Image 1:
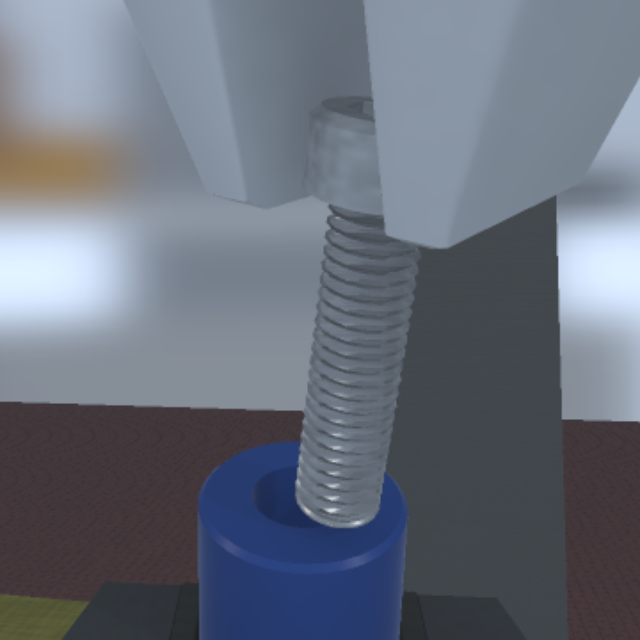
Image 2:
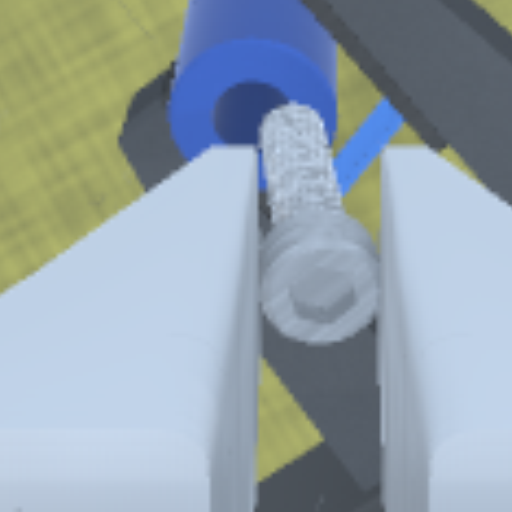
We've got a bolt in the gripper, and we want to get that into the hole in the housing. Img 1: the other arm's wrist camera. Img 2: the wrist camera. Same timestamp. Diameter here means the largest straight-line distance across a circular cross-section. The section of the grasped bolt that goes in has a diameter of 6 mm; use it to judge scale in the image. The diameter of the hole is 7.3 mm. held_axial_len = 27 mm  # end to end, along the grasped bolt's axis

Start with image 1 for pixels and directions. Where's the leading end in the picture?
[336, 500]
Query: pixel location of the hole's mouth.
[302, 495]
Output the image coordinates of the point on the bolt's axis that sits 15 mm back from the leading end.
[364, 302]
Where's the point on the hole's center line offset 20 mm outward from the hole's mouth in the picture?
[309, 231]
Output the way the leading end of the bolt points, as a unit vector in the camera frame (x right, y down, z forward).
[-0.09, 0.94, 0.32]
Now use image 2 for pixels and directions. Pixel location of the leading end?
[292, 132]
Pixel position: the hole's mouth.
[253, 118]
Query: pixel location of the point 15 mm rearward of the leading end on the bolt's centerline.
[308, 215]
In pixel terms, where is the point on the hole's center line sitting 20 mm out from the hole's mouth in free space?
[244, 230]
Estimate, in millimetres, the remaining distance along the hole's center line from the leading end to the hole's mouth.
1.6 mm
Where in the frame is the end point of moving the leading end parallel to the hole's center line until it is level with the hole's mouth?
[292, 124]
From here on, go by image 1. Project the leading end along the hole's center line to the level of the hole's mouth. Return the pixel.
[335, 519]
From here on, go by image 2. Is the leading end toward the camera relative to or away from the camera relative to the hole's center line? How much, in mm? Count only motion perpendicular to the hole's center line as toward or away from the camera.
0.4 mm away
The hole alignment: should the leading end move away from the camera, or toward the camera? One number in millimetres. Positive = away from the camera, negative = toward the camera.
-0.4
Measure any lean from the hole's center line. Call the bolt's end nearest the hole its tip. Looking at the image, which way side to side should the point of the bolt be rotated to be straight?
Right
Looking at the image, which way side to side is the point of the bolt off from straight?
Left
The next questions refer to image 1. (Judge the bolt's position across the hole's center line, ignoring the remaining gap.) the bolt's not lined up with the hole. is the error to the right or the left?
to the right
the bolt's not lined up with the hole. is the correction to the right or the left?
to the left
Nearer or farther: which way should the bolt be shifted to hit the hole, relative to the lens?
Farther
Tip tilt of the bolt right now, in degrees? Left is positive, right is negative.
+5°
